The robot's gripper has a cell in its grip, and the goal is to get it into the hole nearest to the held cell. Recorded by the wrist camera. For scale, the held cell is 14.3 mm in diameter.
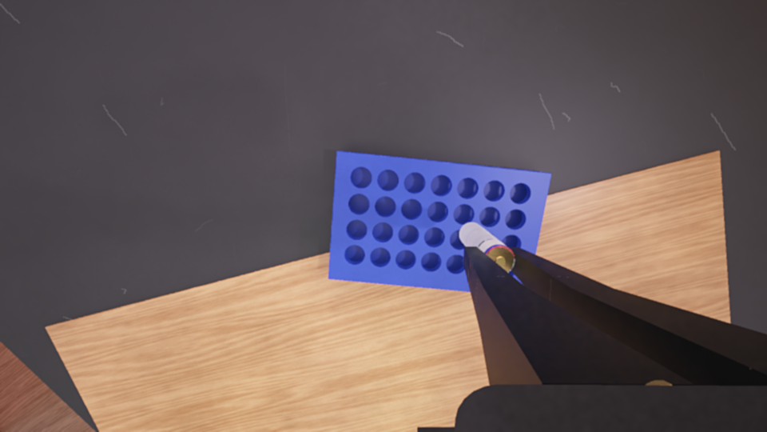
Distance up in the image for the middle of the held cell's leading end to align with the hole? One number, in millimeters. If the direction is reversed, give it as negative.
4

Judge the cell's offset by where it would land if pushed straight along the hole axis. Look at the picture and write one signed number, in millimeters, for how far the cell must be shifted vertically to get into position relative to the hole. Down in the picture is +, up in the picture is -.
-4 mm

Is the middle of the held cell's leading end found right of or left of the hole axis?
Left

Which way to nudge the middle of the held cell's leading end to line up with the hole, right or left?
Right

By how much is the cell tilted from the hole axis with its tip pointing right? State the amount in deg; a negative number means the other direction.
0

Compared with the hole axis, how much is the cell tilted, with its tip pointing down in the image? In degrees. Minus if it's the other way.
0
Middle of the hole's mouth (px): (463, 214)
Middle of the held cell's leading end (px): (470, 233)
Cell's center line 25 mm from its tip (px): (483, 245)
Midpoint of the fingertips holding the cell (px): (489, 254)
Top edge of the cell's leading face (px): (471, 222)
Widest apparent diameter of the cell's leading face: 24 px
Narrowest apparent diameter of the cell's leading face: 23 px
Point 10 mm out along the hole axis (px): (467, 217)
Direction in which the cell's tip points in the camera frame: [-0.01, -0.20, 0.98]
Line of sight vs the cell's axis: 20 degrees
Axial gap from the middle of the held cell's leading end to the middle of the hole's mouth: 39 mm
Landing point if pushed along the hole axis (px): (456, 220)
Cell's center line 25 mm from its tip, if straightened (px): (483, 245)
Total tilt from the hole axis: 0 degrees
